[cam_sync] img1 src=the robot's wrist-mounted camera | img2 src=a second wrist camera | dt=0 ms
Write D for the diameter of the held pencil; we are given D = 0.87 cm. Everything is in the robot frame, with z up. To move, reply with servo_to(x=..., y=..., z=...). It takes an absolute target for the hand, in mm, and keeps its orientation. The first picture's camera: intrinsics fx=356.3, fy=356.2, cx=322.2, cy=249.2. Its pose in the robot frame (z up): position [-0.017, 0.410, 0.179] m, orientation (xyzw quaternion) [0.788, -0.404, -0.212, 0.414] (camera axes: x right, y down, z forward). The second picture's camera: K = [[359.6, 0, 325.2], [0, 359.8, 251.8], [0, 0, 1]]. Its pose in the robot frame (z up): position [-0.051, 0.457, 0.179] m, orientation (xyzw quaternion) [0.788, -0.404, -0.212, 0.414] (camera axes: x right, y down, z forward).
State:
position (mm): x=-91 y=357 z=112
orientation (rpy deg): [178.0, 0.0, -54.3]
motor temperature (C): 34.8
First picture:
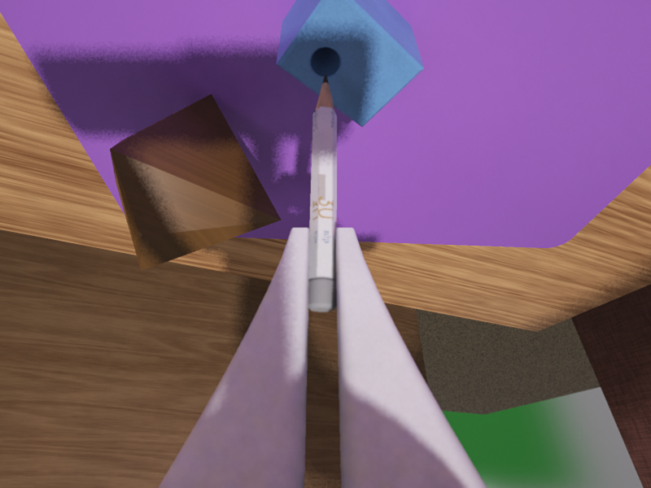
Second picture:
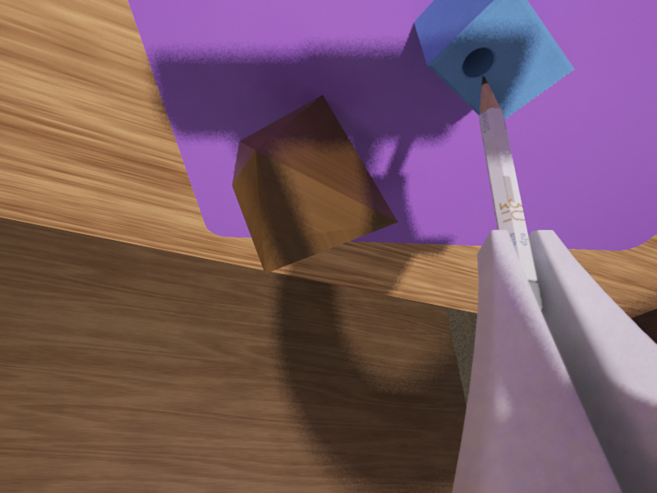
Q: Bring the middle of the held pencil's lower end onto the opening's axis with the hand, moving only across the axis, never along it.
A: servo_to(x=-91, y=357, z=112)
